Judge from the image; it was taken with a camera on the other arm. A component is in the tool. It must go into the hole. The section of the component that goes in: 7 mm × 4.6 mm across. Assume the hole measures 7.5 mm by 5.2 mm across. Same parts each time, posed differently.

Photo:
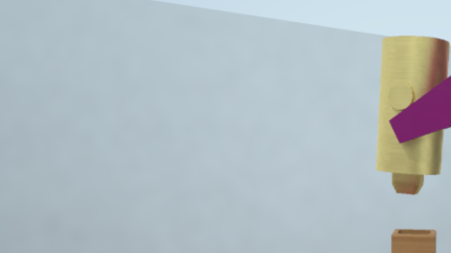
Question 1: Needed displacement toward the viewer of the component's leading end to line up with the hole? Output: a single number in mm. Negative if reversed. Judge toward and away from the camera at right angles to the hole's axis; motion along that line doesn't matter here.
4
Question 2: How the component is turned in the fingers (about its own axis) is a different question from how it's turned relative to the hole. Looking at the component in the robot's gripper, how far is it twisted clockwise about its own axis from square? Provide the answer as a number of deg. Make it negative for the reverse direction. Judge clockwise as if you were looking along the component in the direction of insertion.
17
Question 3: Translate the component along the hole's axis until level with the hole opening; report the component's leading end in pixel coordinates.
(406,229)

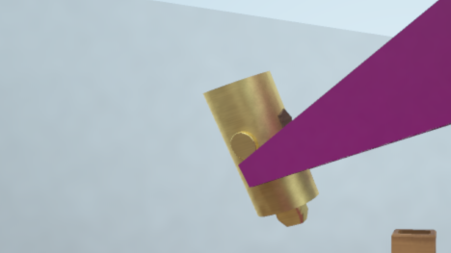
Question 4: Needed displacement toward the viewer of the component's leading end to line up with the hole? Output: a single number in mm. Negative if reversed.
7
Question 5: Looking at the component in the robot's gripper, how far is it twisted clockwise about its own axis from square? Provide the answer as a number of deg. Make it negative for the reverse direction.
13
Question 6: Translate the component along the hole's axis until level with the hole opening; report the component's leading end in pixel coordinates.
(296,227)

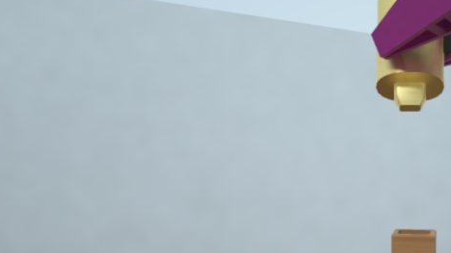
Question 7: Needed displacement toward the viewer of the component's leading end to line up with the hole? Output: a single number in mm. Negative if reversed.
-1
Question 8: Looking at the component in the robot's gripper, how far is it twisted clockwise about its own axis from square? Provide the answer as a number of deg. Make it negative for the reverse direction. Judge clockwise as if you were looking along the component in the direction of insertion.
-24
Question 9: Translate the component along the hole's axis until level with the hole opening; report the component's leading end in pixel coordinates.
(408,232)

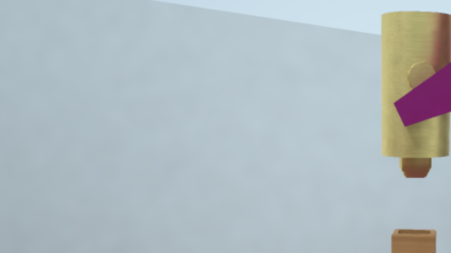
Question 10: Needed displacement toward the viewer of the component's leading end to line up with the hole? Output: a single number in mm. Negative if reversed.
0
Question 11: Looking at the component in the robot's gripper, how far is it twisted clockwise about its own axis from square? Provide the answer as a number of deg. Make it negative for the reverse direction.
-12
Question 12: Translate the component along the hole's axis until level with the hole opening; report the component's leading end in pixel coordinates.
(414,231)

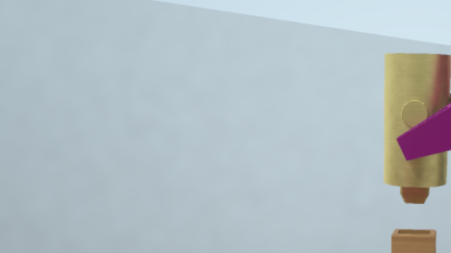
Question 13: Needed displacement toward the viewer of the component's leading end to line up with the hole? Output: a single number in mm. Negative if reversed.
8
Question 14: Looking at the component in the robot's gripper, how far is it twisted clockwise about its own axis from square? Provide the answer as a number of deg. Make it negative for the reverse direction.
2
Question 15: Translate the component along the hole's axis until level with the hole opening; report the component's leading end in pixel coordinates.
(414,226)

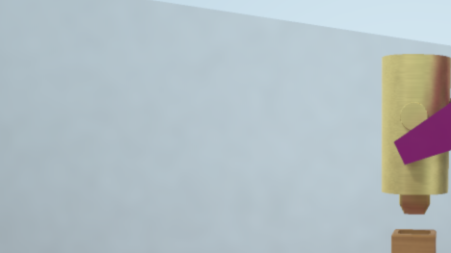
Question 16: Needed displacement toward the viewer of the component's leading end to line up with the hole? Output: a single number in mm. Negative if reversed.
0
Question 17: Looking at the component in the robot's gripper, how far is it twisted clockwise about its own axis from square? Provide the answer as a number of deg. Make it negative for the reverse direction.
0
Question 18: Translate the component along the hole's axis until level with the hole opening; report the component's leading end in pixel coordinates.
(414,231)

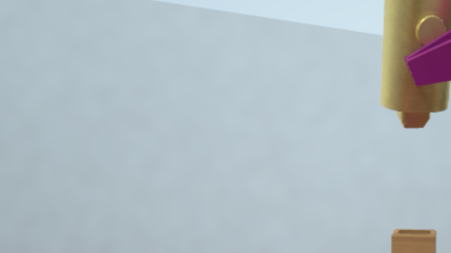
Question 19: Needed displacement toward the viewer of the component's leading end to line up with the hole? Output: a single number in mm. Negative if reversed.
3
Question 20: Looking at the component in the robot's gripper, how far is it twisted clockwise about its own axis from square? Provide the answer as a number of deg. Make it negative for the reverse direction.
-9
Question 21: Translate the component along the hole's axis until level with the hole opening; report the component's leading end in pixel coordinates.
(411,229)

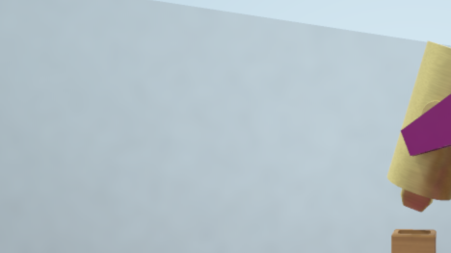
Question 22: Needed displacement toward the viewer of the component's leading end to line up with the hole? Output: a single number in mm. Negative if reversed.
-4
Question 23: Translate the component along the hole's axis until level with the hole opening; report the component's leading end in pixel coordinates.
(413,234)
